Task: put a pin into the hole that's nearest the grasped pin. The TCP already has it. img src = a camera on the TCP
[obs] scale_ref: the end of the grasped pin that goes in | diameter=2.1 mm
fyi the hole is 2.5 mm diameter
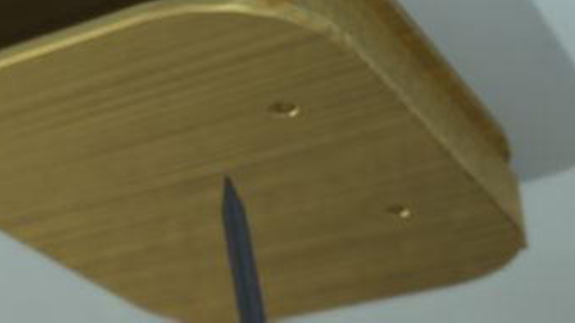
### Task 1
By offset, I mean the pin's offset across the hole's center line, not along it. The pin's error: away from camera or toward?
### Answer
Toward the camera.

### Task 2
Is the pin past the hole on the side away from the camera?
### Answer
No

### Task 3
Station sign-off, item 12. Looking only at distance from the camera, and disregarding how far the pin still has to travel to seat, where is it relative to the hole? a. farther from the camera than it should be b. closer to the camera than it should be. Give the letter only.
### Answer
b

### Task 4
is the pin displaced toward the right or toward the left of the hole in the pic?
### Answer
toward the left

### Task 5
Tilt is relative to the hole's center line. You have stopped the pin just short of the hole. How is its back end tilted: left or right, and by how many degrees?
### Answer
Right, 12°

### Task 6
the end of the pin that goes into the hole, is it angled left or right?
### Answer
left
